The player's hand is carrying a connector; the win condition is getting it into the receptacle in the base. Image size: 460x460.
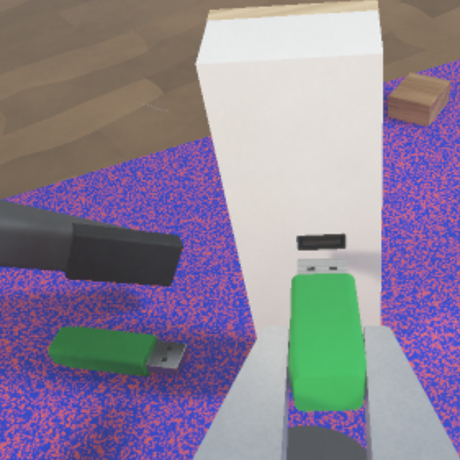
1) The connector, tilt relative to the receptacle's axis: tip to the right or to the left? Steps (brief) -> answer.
Tip at (321, 266)
30 mm back along its center line: (325, 333)
If it were straight, that would be at (321, 361)
The difference has a component of 4.2 px to the right
At about 4.69 px/mm, that's 4.2 / 4.69 = 0.9 mm
Its tail end leans asin(0.9 / 30) = 2° that way, so its tip points to the left
=> left
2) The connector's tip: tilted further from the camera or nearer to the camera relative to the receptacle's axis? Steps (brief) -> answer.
If it were straight, the connector would be seen about 43° from end-on
It's seen about 28° from end-on
Its tail end leans 43 - 28 = 15° nearer to the camera, so its tip points further from the camera
=> further
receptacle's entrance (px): (321, 242)
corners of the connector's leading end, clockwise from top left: (297, 258), (346, 257), (345, 273), (297, 274)
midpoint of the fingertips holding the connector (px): (326, 332)
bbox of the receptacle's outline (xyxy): [295, 233, 346, 250]
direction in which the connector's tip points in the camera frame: [-0.03, -0.57, 0.82]
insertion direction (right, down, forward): [0.00, -0.77, 0.64]
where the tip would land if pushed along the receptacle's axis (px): (321, 244)
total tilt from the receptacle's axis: 16 degrees
